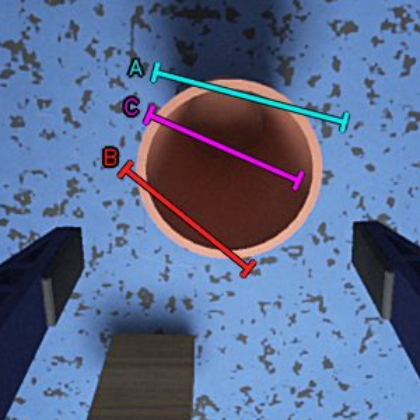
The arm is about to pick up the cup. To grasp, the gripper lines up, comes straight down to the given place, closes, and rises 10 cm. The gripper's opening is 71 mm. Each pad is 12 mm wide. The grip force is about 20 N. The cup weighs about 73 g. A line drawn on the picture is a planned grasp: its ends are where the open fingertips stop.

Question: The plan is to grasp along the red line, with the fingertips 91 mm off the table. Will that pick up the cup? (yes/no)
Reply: no
